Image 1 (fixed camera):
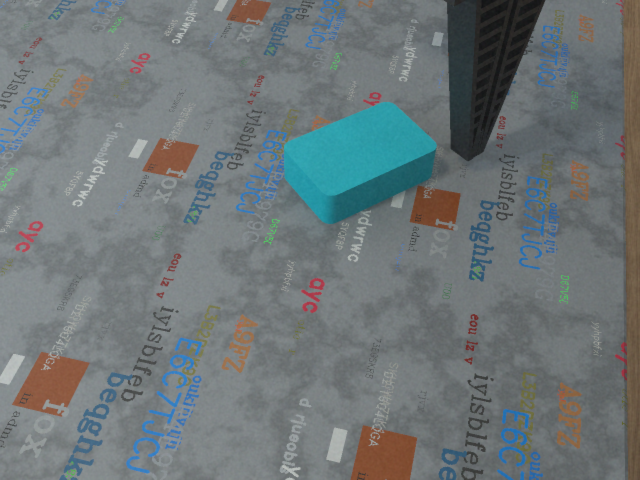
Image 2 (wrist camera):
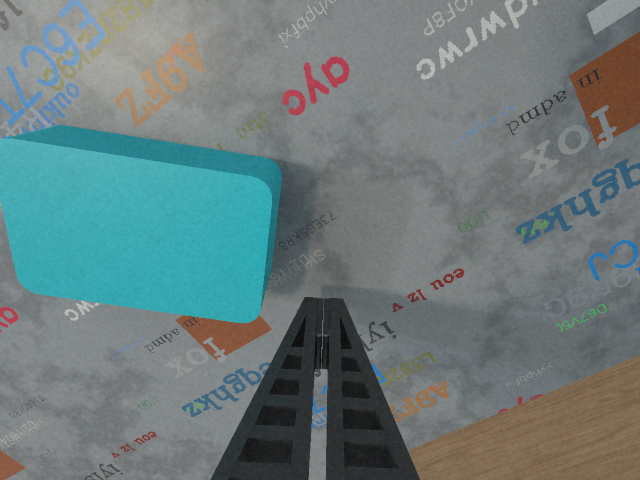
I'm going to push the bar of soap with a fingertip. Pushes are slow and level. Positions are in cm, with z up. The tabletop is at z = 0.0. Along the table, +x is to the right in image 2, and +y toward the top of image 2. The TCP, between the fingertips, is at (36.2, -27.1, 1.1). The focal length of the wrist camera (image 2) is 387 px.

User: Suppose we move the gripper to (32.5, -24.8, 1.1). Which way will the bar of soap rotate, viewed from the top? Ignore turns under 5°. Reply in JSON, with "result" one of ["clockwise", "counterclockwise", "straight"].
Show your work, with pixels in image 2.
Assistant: The push goes from (323, 314) to (216, 258).
In image 2, it goes mostly left.
The center of mass is at (153, 225).
The push's line passes through the center of mass.
Pushing left, through the center of mass, slides it with almost no turn.
Answer: {"result": "straight"}
